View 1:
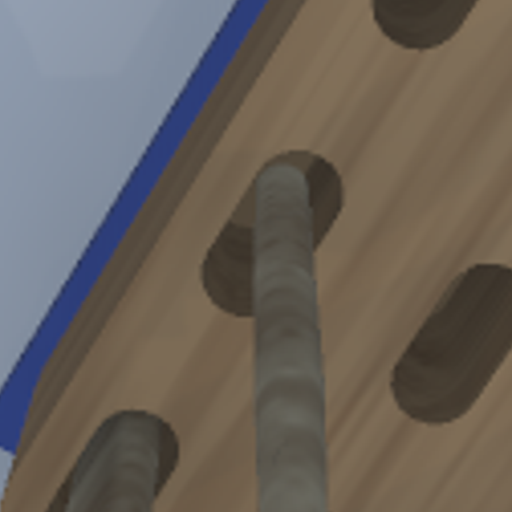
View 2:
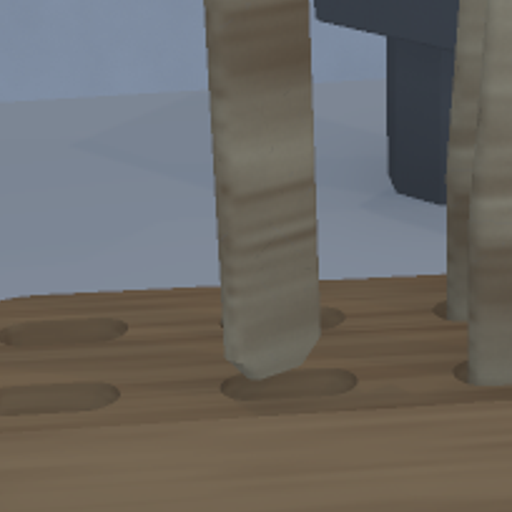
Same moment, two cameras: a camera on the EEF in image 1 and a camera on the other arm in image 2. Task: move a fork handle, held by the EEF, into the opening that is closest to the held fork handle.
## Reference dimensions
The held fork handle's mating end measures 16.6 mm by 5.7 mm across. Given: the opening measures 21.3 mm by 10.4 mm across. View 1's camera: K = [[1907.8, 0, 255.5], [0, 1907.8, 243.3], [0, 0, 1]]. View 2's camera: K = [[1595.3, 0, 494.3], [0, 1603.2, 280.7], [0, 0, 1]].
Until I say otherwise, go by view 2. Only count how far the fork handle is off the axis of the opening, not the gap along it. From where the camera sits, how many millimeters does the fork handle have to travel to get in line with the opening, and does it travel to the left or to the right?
2.2 mm, to the right

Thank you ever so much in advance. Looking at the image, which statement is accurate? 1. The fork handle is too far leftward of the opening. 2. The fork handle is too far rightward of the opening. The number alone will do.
1

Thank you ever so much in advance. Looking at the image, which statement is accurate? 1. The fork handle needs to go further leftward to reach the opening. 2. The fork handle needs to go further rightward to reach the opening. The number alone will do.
2

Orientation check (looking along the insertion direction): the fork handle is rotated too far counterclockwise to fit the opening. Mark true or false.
True

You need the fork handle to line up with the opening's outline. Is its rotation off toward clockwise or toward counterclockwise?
It's off toward counterclockwise.

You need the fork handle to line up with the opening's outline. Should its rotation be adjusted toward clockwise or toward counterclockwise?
It should be adjusted toward clockwise.
